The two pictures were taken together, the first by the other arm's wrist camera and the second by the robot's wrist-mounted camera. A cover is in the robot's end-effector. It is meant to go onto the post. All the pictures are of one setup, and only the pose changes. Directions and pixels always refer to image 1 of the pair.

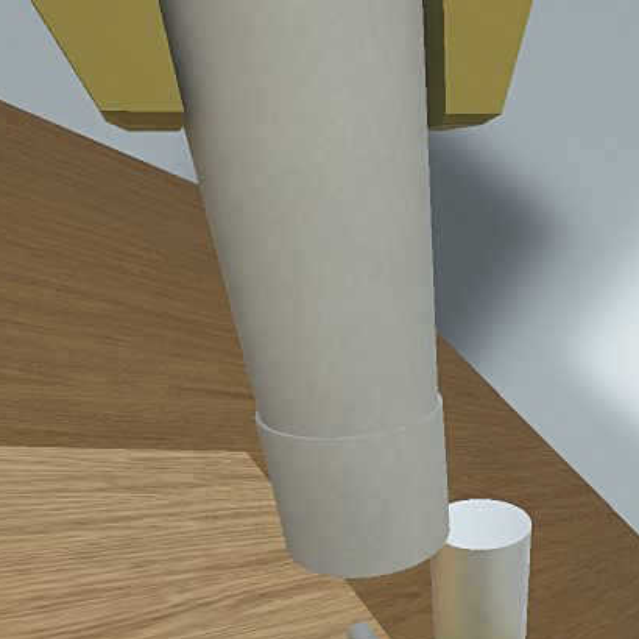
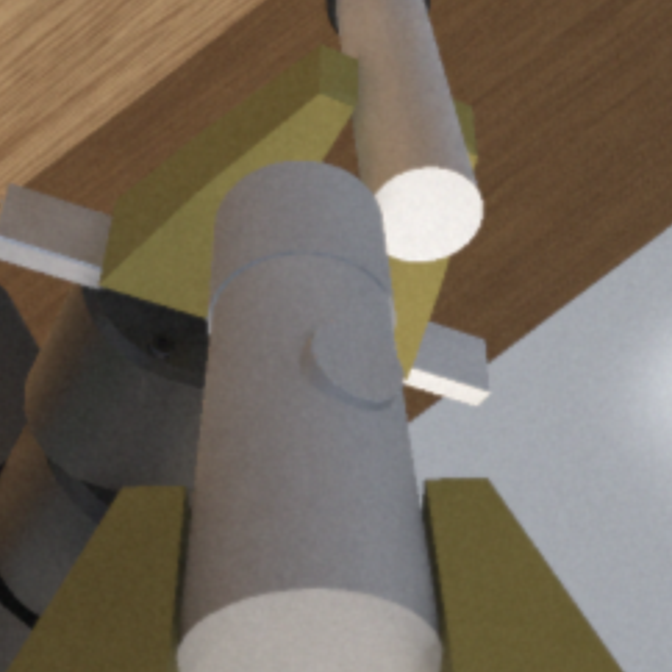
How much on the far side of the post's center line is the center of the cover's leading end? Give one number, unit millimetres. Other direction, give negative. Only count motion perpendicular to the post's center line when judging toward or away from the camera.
-5.6

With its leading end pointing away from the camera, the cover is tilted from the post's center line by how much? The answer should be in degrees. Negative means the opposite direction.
1

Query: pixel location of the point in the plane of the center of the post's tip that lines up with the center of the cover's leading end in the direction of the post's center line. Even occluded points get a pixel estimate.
(371, 547)

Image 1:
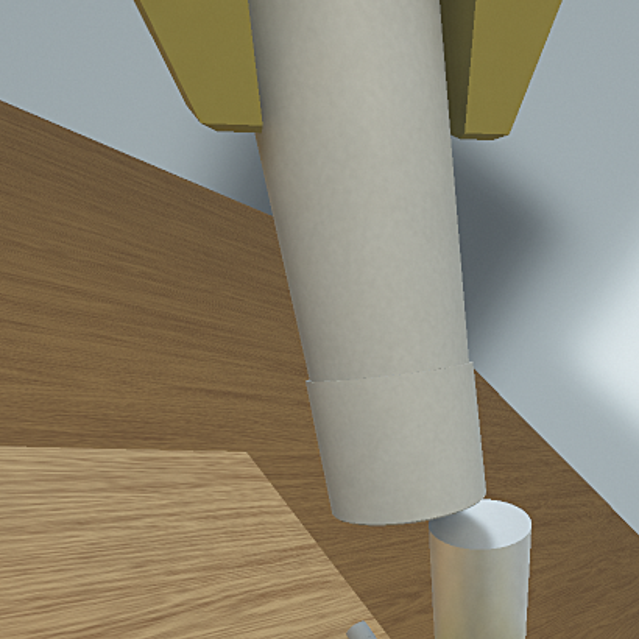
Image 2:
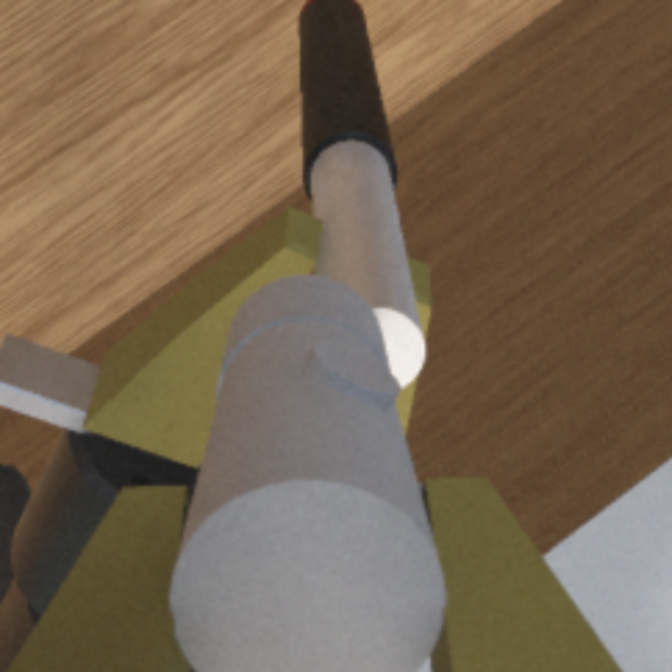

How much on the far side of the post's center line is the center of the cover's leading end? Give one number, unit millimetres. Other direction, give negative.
-0.5

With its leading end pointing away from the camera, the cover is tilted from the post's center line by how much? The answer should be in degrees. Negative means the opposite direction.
-12

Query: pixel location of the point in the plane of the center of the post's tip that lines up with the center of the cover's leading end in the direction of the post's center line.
(411, 526)

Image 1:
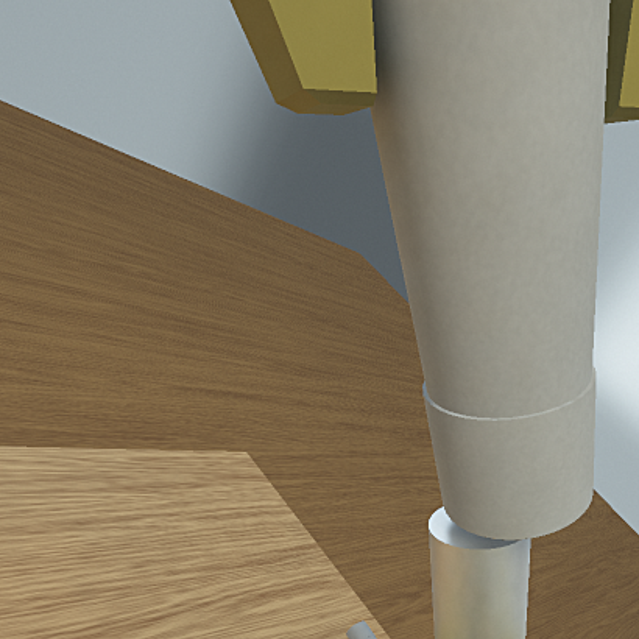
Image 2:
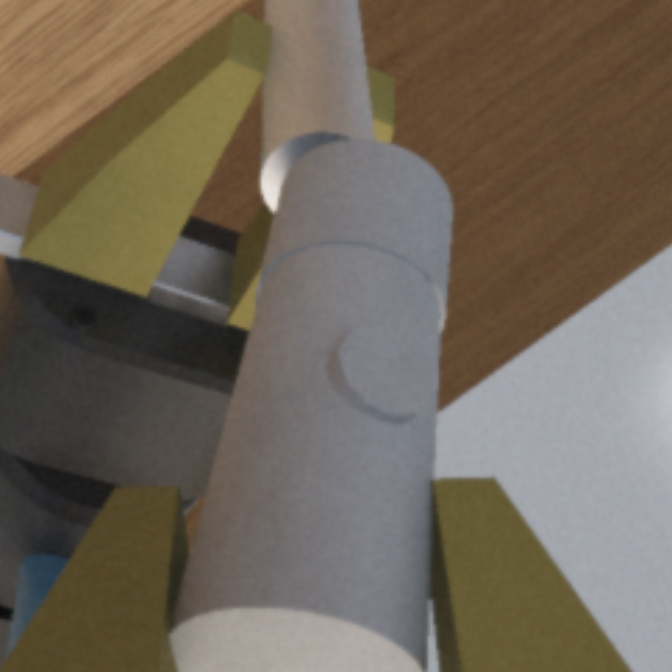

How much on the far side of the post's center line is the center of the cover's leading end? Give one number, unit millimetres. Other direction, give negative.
1.8

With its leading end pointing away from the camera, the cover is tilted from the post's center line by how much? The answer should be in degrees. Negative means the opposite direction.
9

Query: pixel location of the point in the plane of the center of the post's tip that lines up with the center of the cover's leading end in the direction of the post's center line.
(516, 517)

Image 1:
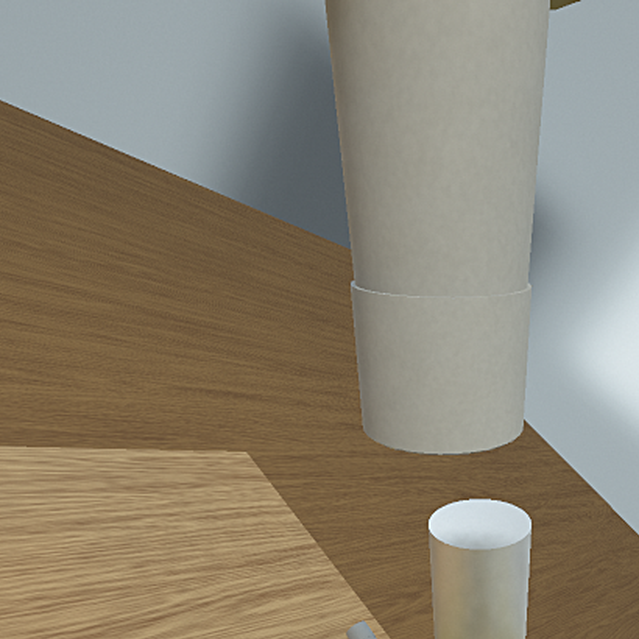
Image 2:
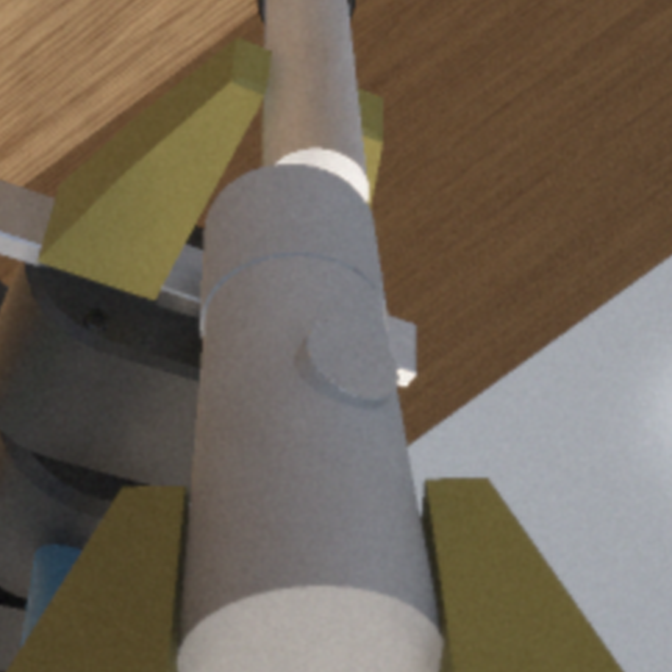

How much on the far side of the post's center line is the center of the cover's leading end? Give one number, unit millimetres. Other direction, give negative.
2.2

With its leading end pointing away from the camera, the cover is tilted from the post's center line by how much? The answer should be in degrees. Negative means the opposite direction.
-1

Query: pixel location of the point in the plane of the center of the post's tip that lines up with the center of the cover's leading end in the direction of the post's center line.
(446, 516)

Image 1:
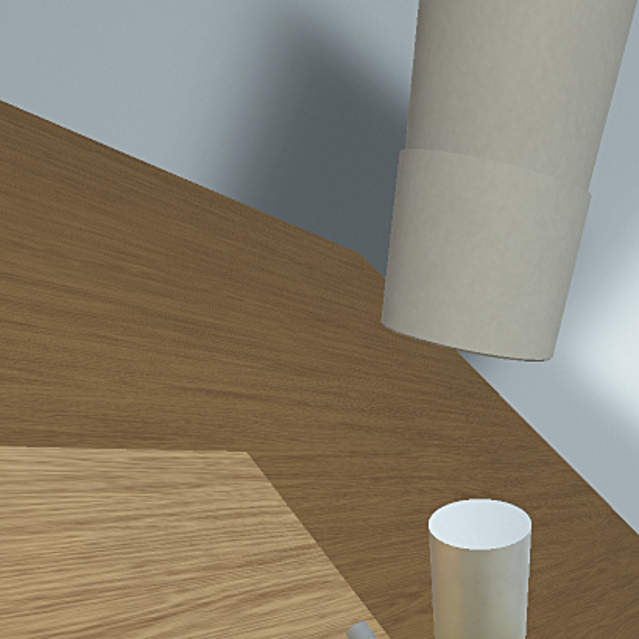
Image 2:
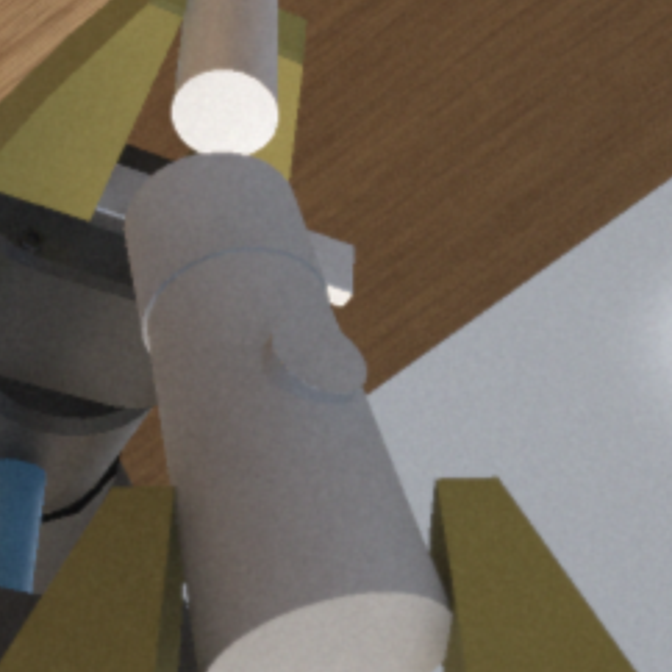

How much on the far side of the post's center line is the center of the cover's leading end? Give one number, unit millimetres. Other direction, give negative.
1.5

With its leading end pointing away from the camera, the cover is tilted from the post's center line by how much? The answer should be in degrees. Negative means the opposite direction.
-5

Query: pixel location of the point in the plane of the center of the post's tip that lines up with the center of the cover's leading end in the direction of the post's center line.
(469, 518)

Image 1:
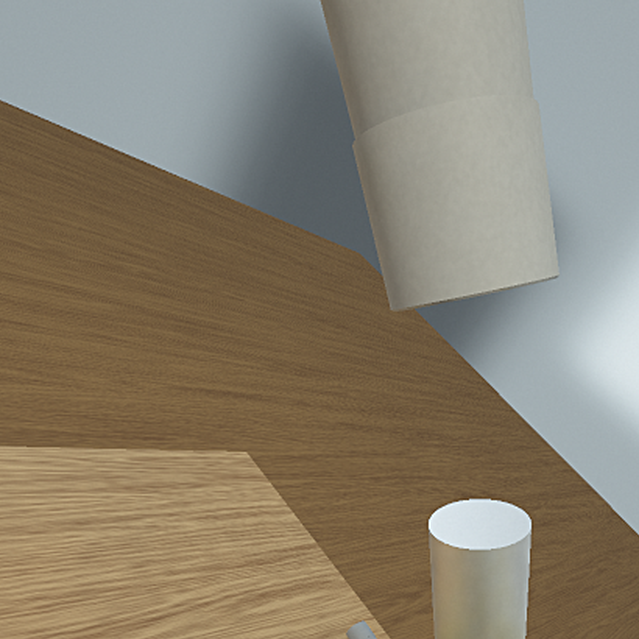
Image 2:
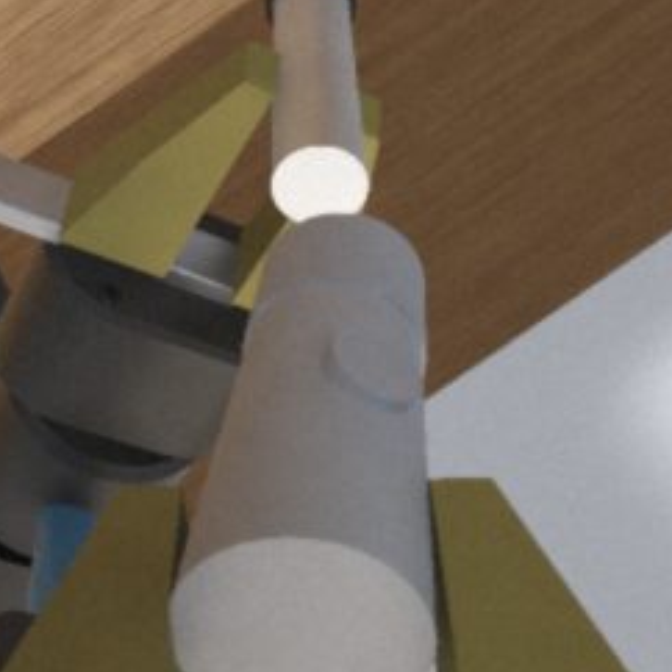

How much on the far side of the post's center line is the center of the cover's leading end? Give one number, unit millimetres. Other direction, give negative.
6.1

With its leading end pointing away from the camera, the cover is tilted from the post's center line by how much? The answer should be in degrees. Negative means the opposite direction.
-7

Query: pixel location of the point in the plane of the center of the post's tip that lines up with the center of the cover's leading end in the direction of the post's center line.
(475, 504)
